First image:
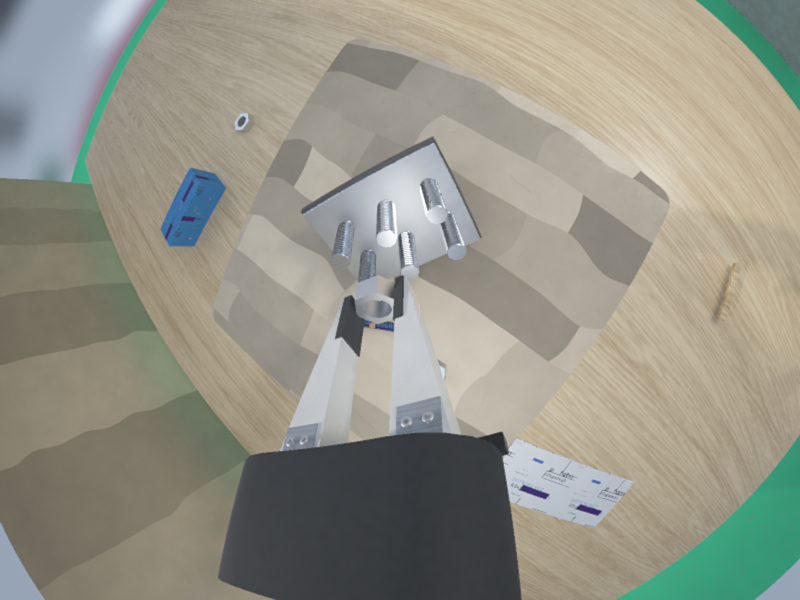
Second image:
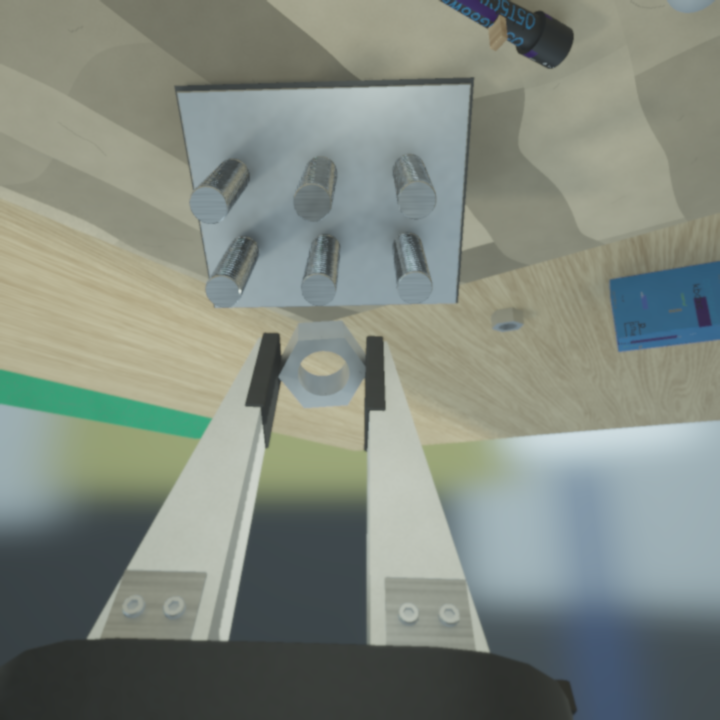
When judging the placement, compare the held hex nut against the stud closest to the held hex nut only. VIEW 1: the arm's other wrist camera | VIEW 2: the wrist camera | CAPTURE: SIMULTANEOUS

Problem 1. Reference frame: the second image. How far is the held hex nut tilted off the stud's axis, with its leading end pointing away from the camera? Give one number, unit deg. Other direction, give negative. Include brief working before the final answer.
Leading end at x=322, y=354
10 mm back along its center line: x=323, y=368
If it were straight, that would be at x=320, y=370
The difference has a component of 1.6 px towards the camera
At about 2.52 px/mm, that's 1.6 / 2.52 = 0.6 mm
Its tail end leans asin(0.6 / 10) = 3° that way, so its leading end points away from the camera
So: 3
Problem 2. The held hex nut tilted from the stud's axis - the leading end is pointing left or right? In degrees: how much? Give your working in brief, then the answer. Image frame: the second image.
Leading end at x=322, y=354
10 mm back along its center line: x=323, y=368
If it were straight, that would be at x=320, y=370
The difference has a component of 2.5 px right
At about 3.0 px/mm, that's 2.5 / 3.0 = 0.8 mm
Its tail end leans asin(0.8 / 10) = 5° that way, so its leading end points left
So: Left, 5 degrees
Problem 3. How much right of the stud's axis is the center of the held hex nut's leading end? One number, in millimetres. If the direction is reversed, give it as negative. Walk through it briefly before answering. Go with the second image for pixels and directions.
Leading end at x=322, y=354, stud at x=318, y=290
Gap along the axis ≈ 54.2 mm
Pushed straight on, it lands at x=330, y=290
Its miss has a component of 12.4 px right
Scale that way ≈ 2.32 px/mm
Offset = 12.4 / 2.32 = 5.3 mm
So: 5.3
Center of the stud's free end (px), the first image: x=386, y=239
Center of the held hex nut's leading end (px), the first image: x=378, y=291
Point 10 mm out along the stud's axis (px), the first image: x=386, y=247
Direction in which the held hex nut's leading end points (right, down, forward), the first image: [0.02, -0.76, 0.65]
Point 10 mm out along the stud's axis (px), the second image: x=316, y=300
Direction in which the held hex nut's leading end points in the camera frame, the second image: [-0.08, -0.48, 0.88]
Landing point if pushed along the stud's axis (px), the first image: x=379, y=242
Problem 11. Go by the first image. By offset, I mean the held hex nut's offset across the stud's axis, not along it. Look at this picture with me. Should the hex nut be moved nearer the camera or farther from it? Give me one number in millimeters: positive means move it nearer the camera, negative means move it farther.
+2.5 mm
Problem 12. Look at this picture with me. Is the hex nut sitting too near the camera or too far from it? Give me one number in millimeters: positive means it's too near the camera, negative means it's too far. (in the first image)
-2.5 mm
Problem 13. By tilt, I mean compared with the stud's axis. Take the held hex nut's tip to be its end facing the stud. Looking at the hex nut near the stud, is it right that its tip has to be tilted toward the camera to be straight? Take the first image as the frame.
No
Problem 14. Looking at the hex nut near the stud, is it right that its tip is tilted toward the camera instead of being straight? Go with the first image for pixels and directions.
Yes
